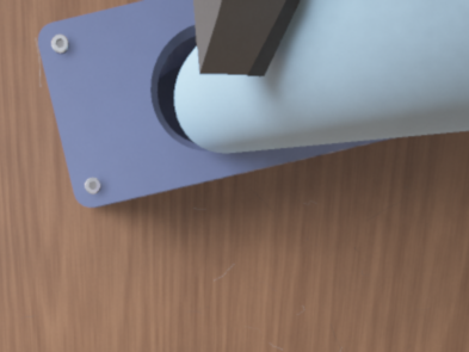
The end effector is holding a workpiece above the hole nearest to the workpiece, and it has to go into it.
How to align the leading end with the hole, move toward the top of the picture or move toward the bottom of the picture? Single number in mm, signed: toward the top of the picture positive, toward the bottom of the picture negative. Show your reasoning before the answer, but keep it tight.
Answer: Leading end at [229, 95], hole at [210, 88]
Gap along the axis ≈ 5.4 mm
Pushed straight in, it lands at [222, 101]
Its miss has a component of 13.1 px toward the bottom of the picture
Scale that way ≈ 4.1 px/mm
Offset = 13.1 / 4.1 = 3.2 mm
=> 3.2
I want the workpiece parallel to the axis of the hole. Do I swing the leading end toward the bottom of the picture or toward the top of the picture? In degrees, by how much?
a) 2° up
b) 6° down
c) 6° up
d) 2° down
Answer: b
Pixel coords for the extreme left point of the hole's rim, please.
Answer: [158, 87]
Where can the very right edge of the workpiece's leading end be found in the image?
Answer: [283, 96]
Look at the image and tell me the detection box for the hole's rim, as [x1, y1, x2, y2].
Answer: [158, 30, 263, 143]
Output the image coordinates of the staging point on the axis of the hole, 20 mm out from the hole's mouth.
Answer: [235, 60]
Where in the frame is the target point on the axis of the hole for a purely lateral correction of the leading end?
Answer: [216, 81]
